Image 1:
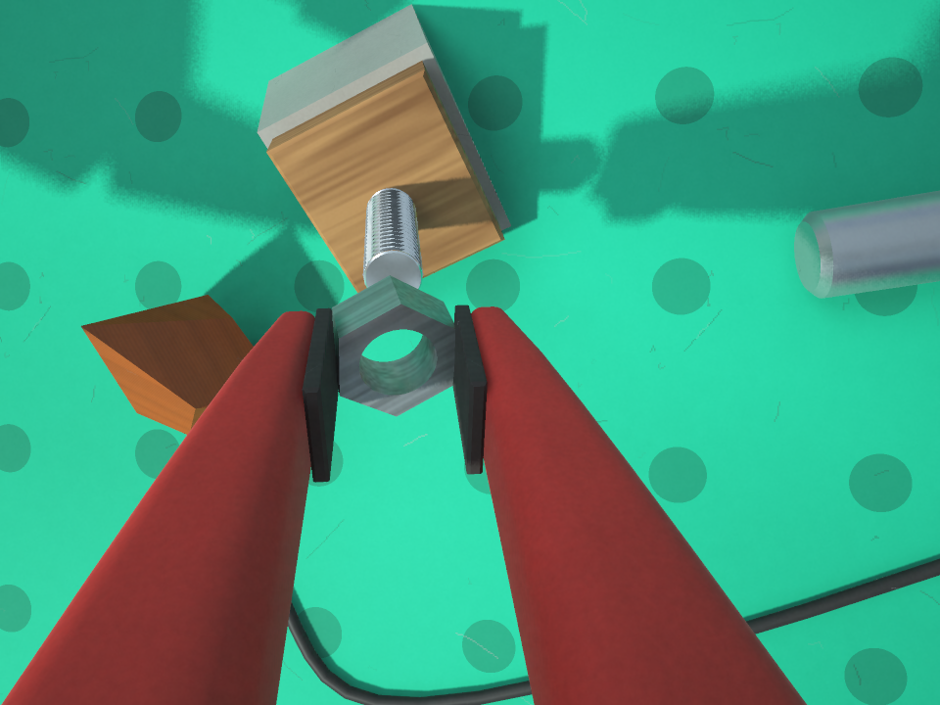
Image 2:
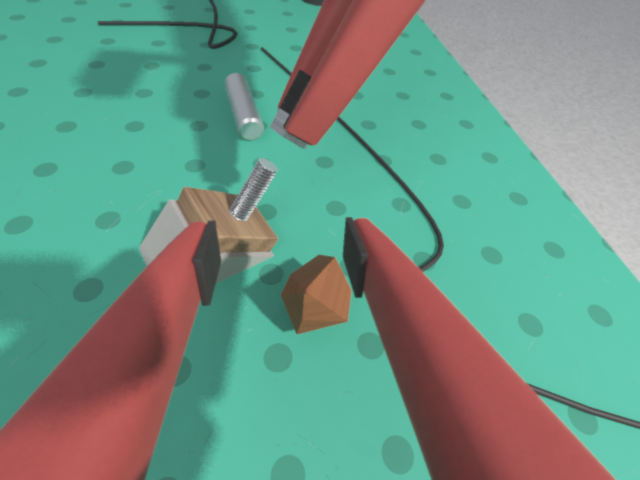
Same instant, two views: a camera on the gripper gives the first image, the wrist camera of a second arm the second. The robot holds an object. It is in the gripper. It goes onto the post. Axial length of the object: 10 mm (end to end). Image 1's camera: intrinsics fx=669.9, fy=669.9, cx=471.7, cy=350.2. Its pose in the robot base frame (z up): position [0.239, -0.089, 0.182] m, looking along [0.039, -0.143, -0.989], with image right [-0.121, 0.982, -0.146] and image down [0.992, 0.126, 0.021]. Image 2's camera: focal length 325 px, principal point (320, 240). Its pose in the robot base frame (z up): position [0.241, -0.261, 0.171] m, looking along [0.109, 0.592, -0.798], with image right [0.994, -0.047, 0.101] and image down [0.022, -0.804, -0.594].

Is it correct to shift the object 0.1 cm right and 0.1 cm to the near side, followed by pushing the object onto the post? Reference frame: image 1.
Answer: No. Swing the object's rear end 10° left, pivoting on its leading end. Then make that move, and push it straight on.
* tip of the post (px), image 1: (393, 278)
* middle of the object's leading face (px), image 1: (387, 331)
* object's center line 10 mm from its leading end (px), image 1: (398, 362)
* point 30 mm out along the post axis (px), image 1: (396, 363)
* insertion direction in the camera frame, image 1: [-0.11, -0.54, 0.83]
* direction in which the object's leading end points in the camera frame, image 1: [-0.27, -0.54, 0.80]
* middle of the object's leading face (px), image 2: (288, 138)
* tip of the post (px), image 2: (268, 164)
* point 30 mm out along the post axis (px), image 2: (298, 115)
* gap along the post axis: 1.8 cm
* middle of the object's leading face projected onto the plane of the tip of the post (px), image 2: (271, 166)
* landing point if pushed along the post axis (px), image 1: (387, 284)
